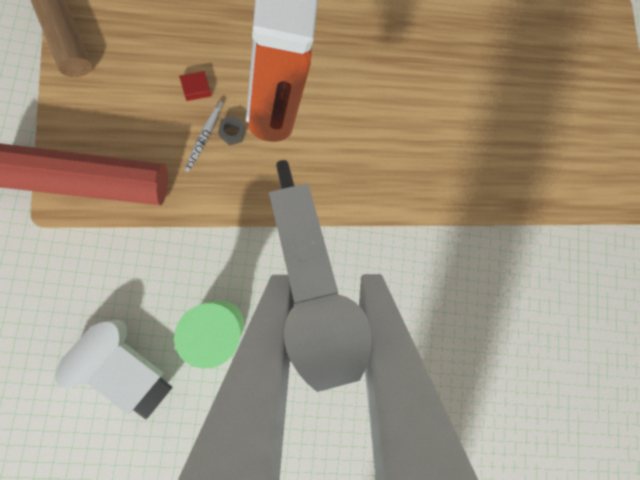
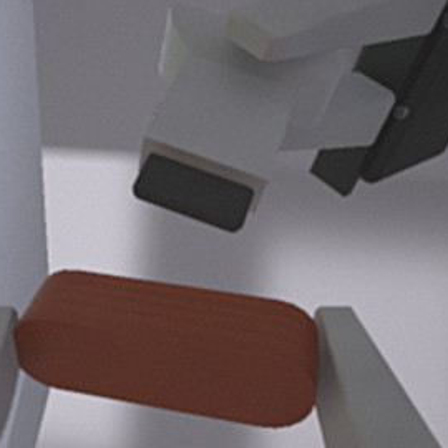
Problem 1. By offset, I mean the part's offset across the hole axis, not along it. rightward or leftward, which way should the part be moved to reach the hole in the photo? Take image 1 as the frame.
leftward

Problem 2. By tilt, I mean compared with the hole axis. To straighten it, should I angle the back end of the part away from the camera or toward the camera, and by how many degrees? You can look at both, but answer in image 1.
Away from the camera, 4 degrees

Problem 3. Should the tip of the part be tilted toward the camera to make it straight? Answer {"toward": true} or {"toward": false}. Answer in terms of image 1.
{"toward": true}

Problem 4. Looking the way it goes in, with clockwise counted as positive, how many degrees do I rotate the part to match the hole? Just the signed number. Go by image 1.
+13

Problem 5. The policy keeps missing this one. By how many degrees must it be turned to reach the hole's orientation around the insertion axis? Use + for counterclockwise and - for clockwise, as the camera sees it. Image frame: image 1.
-13°

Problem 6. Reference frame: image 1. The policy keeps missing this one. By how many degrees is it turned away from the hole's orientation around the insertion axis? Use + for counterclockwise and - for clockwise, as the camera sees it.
13°

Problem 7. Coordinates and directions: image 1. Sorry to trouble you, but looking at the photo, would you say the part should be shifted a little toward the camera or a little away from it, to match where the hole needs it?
toward

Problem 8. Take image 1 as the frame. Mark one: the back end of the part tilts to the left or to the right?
right
